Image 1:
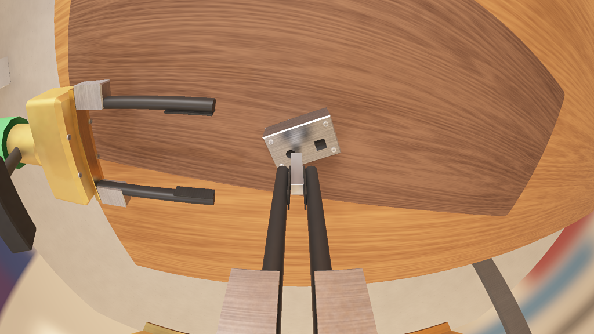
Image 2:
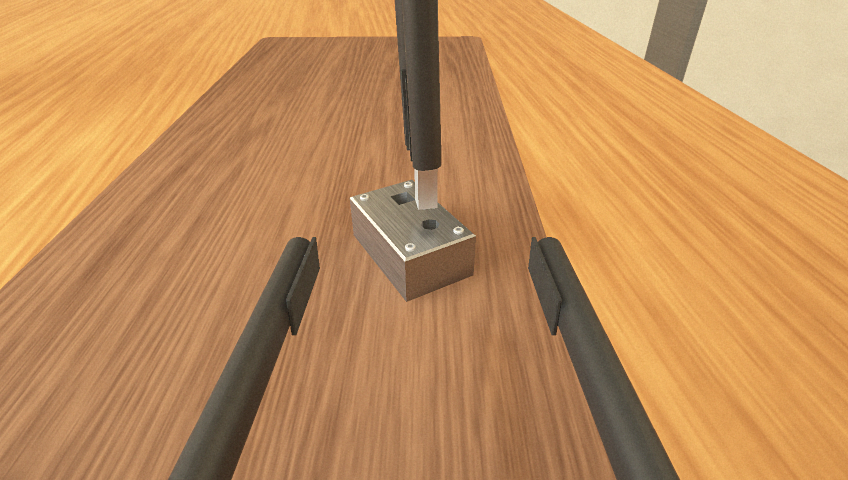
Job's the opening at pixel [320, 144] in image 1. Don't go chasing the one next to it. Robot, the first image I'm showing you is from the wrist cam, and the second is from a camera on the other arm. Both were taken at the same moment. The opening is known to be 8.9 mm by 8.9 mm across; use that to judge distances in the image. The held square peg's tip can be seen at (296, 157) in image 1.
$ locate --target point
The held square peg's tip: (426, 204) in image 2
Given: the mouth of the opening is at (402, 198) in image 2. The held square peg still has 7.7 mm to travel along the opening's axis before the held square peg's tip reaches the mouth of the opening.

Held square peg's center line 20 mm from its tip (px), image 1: (296, 171)
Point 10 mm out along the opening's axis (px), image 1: (321, 150)
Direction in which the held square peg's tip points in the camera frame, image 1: [-0.01, -0.51, 0.86]
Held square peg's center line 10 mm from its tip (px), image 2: (426, 184)
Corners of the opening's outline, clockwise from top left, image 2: (390, 196), (406, 191), (415, 199), (398, 205)
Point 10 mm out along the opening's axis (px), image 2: (402, 179)
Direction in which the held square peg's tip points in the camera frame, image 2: [0.01, 0.81, 0.59]
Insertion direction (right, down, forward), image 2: [0.01, 0.81, 0.59]
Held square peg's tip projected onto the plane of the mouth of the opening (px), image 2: (426, 218)
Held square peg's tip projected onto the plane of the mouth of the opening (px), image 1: (296, 153)
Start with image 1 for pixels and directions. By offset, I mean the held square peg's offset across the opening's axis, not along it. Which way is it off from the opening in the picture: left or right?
Left
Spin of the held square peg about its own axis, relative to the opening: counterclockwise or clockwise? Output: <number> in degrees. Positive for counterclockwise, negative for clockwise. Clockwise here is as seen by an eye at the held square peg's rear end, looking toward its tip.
-19
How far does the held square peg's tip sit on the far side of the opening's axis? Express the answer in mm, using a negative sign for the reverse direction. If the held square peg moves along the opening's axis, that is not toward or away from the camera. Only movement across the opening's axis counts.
5
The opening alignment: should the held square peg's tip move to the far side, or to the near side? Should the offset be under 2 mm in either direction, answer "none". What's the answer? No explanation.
Near side
